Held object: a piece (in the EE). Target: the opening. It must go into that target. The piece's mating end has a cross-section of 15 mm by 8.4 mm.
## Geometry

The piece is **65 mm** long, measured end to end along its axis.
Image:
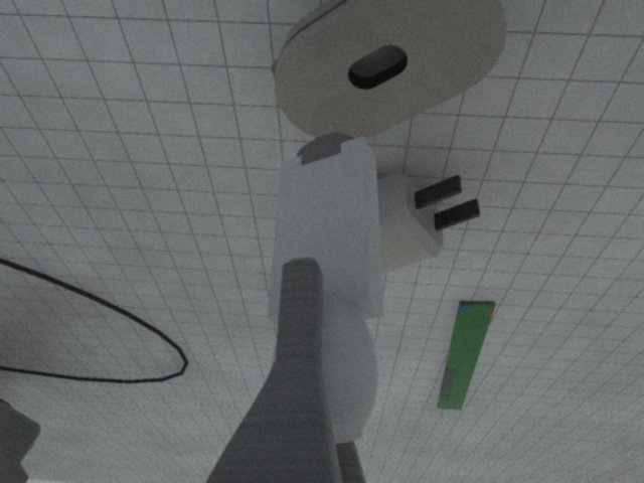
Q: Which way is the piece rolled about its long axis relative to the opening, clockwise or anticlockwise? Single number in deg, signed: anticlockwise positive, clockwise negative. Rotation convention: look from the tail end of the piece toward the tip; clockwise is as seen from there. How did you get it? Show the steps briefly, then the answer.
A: Across its tip, its midline runs from (314, 145) to (342, 136)
Matched to the opening, that would run from (316, 147) to (341, 133)
So it's rolled about 12° clockwise
=> -12
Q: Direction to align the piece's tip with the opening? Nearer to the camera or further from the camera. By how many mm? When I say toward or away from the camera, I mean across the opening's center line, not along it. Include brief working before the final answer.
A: Tip at (328, 140), opening at (377, 68)
Gap along the axis ≈ 17.8 mm
Pushed straight in, it lands at (333, 92)
Its miss has a component of 26.2 px further from the camera
Scale that way ≈ 3.46 px/mm
Offset = 26.2 / 3.46 = 7.6 mm
=> 7.6 mm nearer
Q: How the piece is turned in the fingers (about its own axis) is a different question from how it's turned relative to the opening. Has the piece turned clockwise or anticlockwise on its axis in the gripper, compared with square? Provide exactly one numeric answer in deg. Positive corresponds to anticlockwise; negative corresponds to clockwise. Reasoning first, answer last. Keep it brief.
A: Across its tip, its midline runs from (314, 145) to (342, 136)
Square in the fingers, that would run from (313, 142) to (343, 138)
So it's rolled about 13° anticlockwise
=> 13
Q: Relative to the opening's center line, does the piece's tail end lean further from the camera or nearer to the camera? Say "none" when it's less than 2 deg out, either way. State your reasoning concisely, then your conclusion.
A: If it were straight, the piece would be seen about 43° from end-on
It's seen about 44° from end-on
Its tail end leans 44 - 43 = 1° further from the camera, so its tip points nearer to the camera
=> none
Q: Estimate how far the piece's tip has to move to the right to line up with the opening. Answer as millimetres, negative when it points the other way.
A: 10.2
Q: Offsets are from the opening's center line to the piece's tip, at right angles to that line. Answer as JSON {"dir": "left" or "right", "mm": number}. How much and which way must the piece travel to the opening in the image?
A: {"dir": "right", "mm": 10.2}
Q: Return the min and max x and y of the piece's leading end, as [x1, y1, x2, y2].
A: [313, 132, 343, 148]
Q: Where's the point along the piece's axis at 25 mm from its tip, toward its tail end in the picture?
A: (326, 228)
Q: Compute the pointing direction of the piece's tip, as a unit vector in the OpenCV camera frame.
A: [0.02, -0.82, 0.57]
